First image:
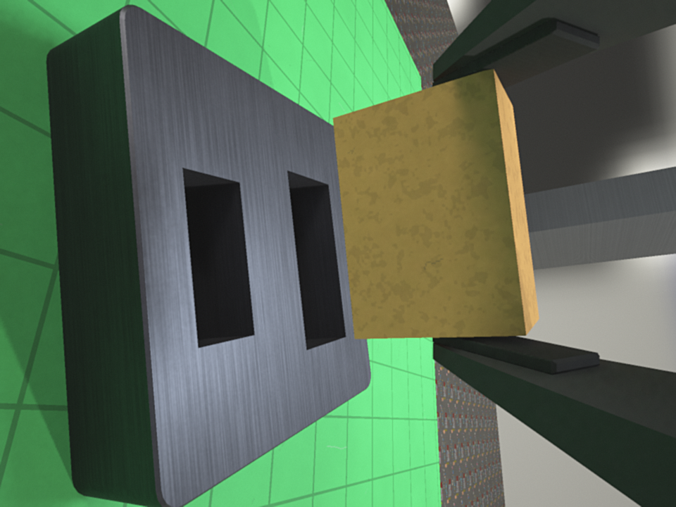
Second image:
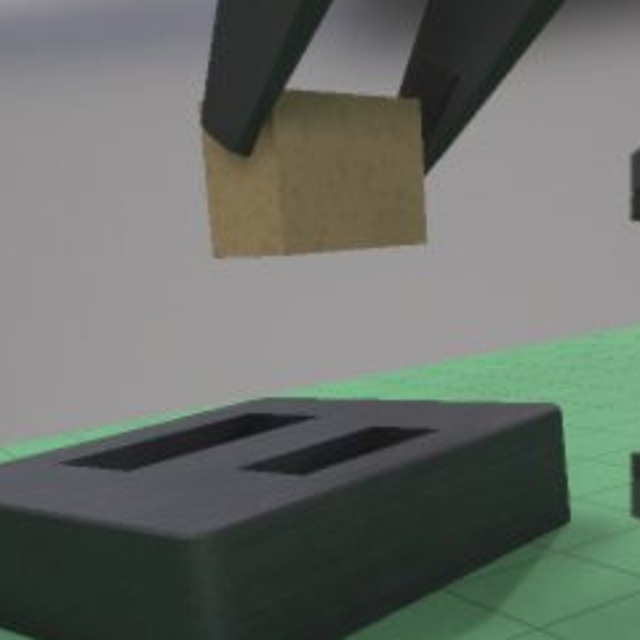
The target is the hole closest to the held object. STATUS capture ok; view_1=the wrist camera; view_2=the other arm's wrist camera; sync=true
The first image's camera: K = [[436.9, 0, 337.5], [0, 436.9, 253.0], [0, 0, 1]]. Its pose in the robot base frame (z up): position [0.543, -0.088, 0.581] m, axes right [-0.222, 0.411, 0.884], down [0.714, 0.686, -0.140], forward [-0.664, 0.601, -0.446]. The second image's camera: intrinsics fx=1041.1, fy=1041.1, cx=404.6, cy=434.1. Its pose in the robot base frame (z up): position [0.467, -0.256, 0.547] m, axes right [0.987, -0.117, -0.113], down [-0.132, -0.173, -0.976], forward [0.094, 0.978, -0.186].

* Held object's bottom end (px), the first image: [367, 229]
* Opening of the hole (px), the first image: [221, 257]
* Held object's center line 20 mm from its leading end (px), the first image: [460, 214]
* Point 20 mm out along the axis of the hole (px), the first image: [284, 245]
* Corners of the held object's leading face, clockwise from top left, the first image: [332, 118], [377, 142], [396, 324], [354, 339]
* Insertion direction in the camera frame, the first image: [-0.88, 0.14, 0.45]
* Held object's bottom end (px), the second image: [324, 250]
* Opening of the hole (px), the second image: [342, 448]
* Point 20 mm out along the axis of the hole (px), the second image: [330, 358]
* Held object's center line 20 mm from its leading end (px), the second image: [317, 152]
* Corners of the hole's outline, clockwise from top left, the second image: [234, 469], [373, 426], [442, 429], [304, 475]
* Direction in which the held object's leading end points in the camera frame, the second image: [0.06, 0.98, 0.20]
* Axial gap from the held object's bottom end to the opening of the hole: 43 mm
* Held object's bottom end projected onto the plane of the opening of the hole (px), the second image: [349, 448]
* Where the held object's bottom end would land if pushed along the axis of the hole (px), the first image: [214, 257]
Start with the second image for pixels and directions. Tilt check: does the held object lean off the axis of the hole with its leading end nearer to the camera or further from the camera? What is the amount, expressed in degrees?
Further, 1 deg
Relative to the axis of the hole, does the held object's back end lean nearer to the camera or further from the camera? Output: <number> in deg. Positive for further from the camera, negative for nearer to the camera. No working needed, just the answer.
-1
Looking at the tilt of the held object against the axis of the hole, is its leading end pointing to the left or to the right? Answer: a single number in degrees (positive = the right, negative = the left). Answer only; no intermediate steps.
-3
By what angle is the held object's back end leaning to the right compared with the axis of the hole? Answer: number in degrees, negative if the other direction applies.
+3
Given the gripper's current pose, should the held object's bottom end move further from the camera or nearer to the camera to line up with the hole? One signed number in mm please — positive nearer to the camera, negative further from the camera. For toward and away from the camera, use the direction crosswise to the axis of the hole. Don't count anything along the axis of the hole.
-2
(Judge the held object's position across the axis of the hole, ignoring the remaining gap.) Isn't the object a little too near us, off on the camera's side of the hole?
Yes
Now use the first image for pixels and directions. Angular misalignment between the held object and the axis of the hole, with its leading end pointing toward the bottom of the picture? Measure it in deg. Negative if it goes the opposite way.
-1
